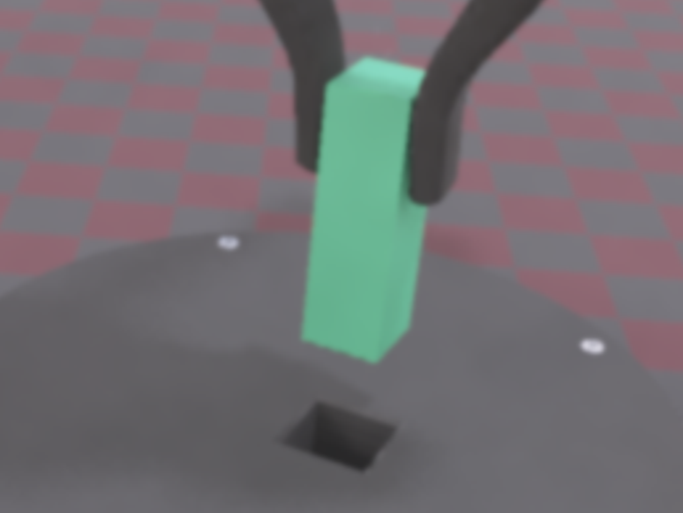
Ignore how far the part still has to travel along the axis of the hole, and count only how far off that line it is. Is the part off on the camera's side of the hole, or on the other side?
the other side
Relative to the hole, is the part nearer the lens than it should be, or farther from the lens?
Farther
